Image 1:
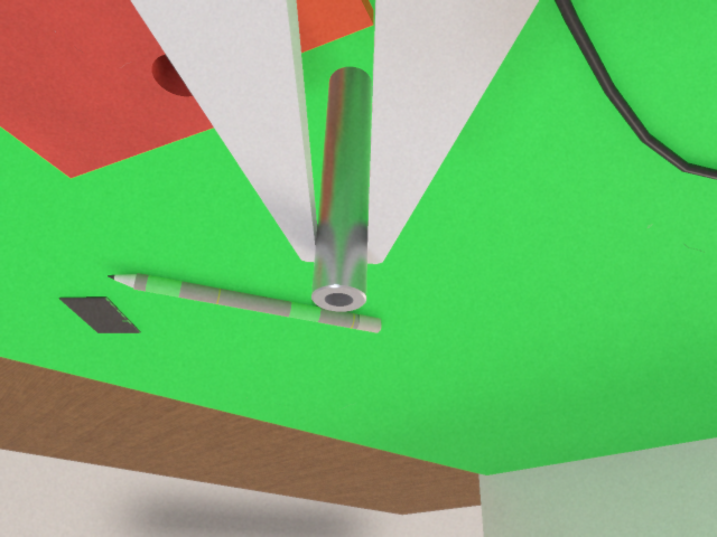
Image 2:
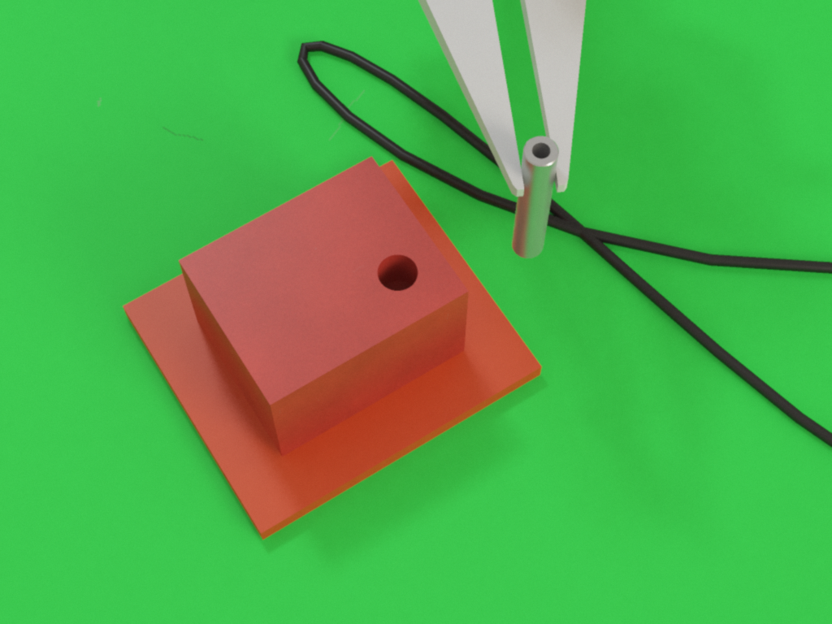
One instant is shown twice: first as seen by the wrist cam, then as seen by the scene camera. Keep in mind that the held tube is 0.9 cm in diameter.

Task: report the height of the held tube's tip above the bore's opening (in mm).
4.0

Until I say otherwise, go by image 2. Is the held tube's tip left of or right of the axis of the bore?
right

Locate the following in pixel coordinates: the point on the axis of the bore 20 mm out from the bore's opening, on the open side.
(396, 239)

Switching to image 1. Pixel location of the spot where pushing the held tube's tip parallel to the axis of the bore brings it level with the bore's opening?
(351, 71)

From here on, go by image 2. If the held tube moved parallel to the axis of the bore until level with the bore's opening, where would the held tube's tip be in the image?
(526, 250)

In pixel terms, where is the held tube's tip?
(527, 244)

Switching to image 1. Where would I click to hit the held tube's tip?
(350, 84)

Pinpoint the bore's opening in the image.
(179, 76)

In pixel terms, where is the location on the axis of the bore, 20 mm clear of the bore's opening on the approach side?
(159, 144)

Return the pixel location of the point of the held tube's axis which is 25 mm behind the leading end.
(345, 176)

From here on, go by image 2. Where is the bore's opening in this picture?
(397, 272)

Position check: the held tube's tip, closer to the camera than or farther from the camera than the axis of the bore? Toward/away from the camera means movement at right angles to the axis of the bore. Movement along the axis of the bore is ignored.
farther

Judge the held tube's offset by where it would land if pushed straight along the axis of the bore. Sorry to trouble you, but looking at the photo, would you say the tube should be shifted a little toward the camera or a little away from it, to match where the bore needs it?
toward
